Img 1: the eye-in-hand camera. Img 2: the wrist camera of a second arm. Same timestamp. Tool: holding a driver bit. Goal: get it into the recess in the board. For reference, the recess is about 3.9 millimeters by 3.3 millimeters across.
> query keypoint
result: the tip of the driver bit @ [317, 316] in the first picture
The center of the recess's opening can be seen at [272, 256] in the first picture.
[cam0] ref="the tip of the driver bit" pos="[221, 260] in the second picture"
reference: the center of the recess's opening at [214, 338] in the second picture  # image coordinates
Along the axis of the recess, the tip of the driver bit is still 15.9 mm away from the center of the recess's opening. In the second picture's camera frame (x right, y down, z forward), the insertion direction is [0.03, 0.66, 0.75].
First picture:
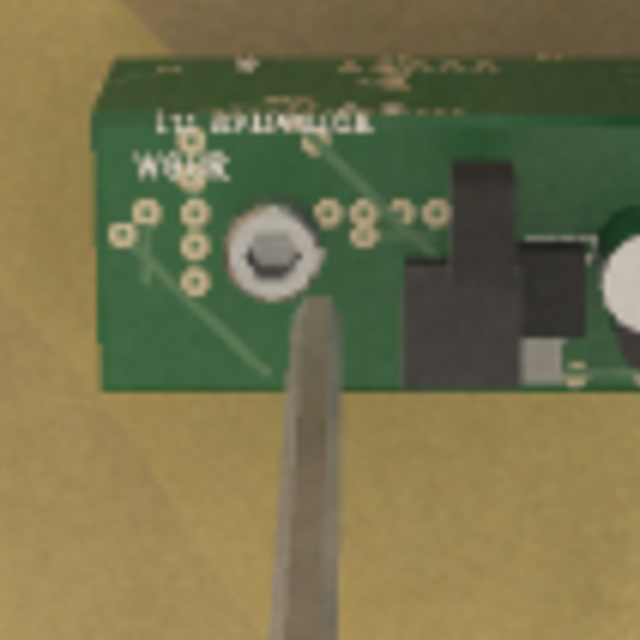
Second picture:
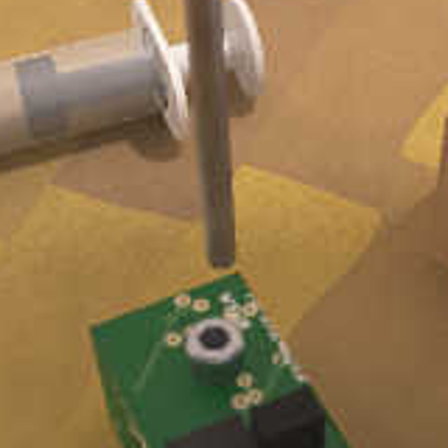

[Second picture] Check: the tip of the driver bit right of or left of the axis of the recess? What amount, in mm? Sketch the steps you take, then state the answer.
Tip at [221, 260], recess at [214, 338]
Gap along the axis ≈ 15.9 mm
Pushed straight in, it lands at [229, 357]
Its miss has a component of 13.0 px right
Scale that way ≈ 9.08 px/mm
Offset = 13.0 / 9.08 = 1.4 mm
=> 1.4 mm right

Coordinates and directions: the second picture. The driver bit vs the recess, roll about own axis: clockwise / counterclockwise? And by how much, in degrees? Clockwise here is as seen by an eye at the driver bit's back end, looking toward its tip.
Unclear from this view: somewhere between 12 deg clockwise and 18 deg counterclockwise. I'd look again from closer, or from another side.

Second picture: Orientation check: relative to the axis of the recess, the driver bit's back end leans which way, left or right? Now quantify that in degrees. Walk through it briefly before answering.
Tip at [221, 260]
20 mm back along its center line: [209, 104]
If it were straight, that would be at [209, 104]
The difference has a component of 0.0 px right
At about 11.67 px/mm, that's 0.0 / 11.67 = 0.0 mm
Its back end leans asin(0.0 / 20) = 0° that way
=> 0 deg

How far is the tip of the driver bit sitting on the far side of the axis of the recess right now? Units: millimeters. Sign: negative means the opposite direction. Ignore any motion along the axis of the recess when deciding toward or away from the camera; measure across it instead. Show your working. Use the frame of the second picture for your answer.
The second picture: tip at [221, 260], recess at [214, 338]
The first picture: tip at [317, 316], recess at [272, 256]
Let g be the gap along the axis, d the offset away from the second picture's camera, and s the offset to the right in the second picture
s ≈ 1.4 mm
In the second picture it looks 7.6 mm out along the axis: 0.62 g + 0.79 d - 0.01 s = 7.6
In the first picture it looks 3.1 mm across the axis (right is positive): -0.97 d + 0.24 s = 3.1
Solving: g = 15.9 mm, d = -2.8 mm
=> -2.8
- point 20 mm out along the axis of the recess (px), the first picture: [263, 341]
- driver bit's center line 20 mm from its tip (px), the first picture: [313, 417]
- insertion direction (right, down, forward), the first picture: [-0.01, -0.33, 0.94]
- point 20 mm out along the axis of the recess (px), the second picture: [202, 211]
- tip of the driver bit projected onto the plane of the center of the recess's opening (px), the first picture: [320, 251]
